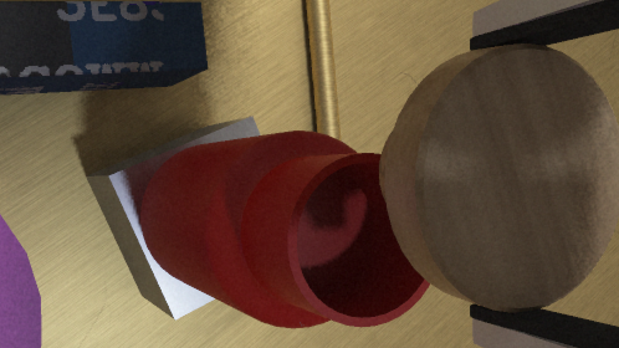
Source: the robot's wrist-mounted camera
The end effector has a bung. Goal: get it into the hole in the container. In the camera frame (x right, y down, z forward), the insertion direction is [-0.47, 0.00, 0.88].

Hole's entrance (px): [369, 239]
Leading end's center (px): [431, 170]
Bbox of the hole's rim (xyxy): [296, 162, 435, 317]
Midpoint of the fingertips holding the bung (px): [488, 177]
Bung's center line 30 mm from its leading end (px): [528, 179]
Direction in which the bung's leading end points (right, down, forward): [-0.49, -0.06, 0.87]
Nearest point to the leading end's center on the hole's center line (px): [398, 244]

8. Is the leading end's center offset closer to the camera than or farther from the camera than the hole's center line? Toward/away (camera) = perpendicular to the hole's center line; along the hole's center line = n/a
Farther

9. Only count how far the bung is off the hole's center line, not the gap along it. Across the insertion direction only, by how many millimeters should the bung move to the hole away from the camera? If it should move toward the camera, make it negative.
-6.6 mm

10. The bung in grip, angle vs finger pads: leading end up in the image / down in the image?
Up

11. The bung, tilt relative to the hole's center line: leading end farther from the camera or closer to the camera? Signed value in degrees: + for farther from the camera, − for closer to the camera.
-1.6

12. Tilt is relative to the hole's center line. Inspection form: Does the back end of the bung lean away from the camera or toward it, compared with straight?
The back end leans 1.6° away from the camera.

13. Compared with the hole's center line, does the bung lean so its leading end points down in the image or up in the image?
Up
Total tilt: 3.6 degrees
